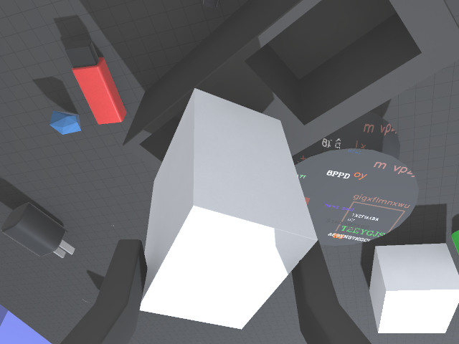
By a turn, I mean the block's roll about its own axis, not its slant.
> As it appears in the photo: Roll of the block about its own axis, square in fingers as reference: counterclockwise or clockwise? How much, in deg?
24.6° clockwise

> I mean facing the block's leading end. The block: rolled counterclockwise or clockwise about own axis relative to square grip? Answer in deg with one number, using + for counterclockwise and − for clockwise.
+24.6

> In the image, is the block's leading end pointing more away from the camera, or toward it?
Away
